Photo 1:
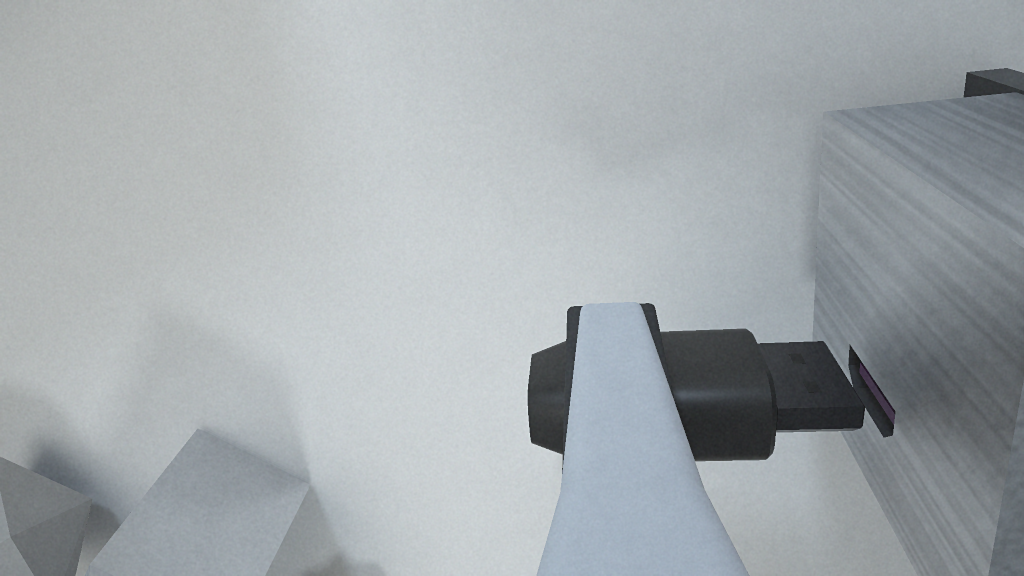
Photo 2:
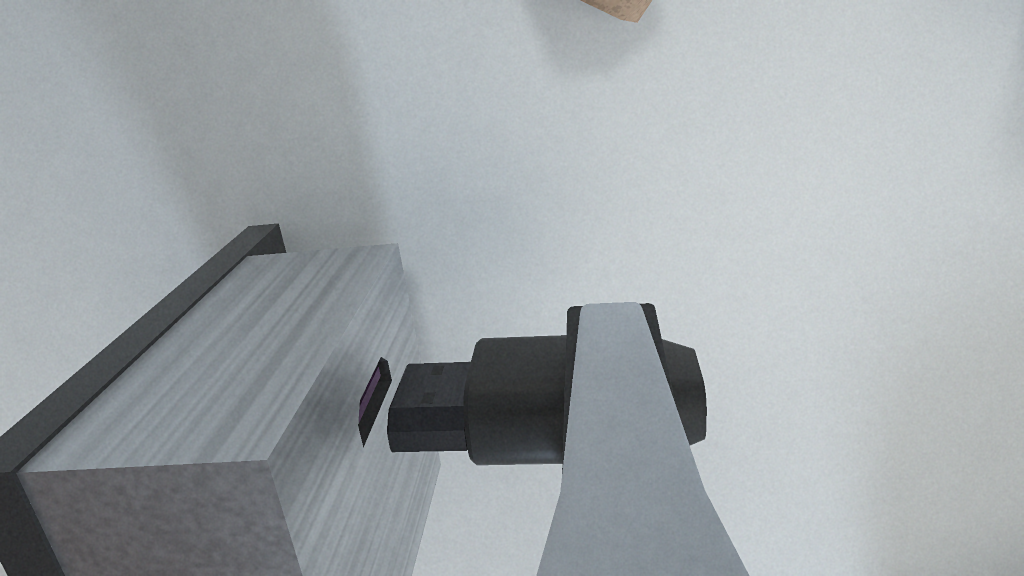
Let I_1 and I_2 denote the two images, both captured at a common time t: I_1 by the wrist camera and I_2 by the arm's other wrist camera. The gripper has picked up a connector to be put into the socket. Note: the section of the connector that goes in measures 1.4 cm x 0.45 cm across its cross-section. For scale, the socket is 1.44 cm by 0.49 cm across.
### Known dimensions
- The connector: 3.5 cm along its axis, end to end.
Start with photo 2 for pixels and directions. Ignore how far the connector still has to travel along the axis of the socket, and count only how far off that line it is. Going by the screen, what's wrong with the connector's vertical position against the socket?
It's low
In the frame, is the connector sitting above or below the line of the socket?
Below
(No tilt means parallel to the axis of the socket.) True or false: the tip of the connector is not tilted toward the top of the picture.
False
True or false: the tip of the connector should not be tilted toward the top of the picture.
True
